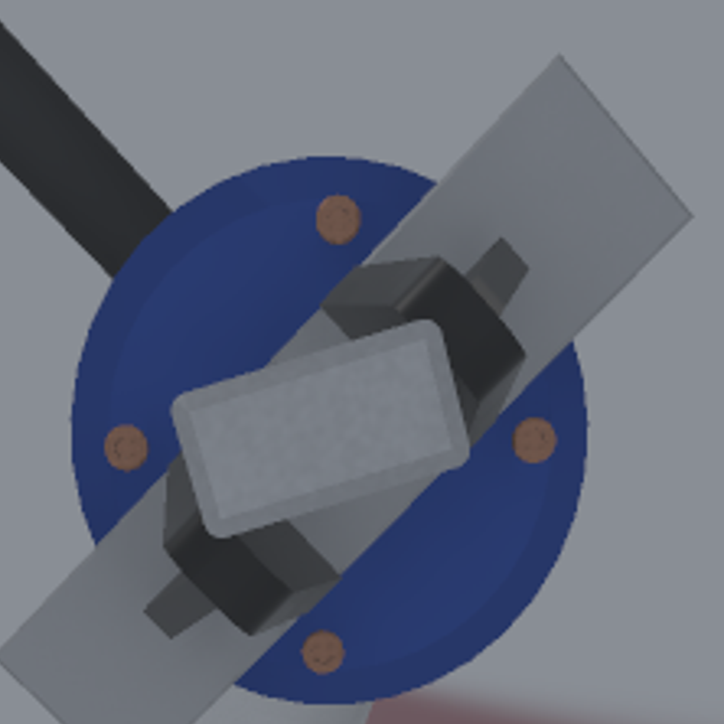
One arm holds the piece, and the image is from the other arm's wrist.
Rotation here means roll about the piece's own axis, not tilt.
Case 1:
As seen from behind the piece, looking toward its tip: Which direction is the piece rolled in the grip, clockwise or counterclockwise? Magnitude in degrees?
Counterclockwise, 28 deg
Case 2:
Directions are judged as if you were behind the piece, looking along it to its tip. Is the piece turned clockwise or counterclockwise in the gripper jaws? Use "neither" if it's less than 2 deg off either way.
Counterclockwise
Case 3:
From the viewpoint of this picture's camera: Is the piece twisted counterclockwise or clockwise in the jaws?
Clockwise
